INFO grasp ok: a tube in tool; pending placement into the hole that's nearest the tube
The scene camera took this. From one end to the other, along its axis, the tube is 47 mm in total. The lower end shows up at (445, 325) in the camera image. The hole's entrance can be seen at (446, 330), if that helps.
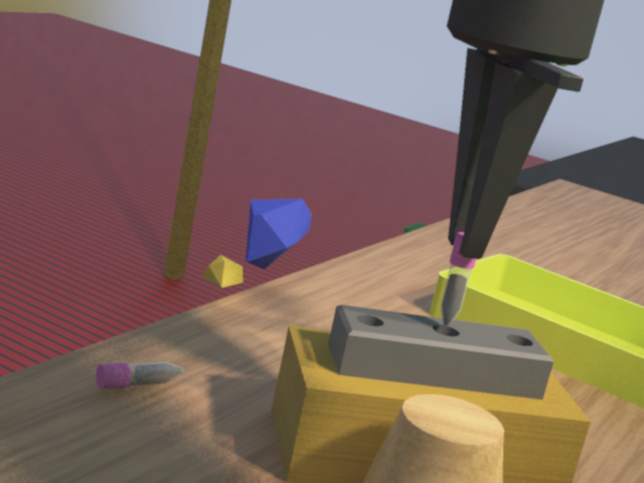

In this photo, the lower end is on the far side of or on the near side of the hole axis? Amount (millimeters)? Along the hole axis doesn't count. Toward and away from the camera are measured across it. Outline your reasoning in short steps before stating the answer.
Lower end at (445, 325), hole at (446, 330)
Gap along the axis ≈ 1.9 mm
Pushed straight in, it lands at (444, 329)
Its miss has a component of 0.9 px to the far side
Scale that way ≈ 0.7 px/mm
Offset = 0.9 / 0.7 = 1.3 mm
Final answer: 1.3 mm to the far side

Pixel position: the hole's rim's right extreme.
(459, 334)

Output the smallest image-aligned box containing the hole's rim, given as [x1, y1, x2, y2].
[432, 324, 459, 336]

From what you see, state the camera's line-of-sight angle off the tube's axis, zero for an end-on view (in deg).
69

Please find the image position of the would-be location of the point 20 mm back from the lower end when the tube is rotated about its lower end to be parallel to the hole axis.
(455, 288)
